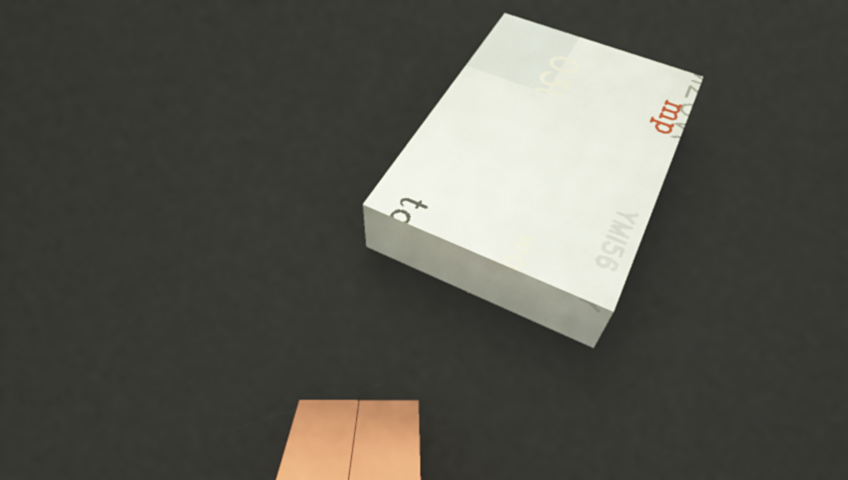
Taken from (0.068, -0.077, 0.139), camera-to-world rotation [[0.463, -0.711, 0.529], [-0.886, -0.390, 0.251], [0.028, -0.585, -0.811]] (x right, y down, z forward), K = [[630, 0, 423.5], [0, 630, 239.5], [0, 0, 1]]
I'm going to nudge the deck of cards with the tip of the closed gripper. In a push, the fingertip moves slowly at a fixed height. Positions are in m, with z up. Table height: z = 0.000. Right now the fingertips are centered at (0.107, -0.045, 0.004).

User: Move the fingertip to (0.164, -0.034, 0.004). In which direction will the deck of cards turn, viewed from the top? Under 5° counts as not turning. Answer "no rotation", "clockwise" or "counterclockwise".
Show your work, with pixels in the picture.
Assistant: The push goes from (359, 417) to (432, 215).
In the picture, it goes mostly up.
The center of mass is at (543, 157). Projected to the push's height, it's at (540, 168).
The push's line passes left of the center of mass.
Pushing up, left of the center of mass, turns it clockwise.
Answer: clockwise
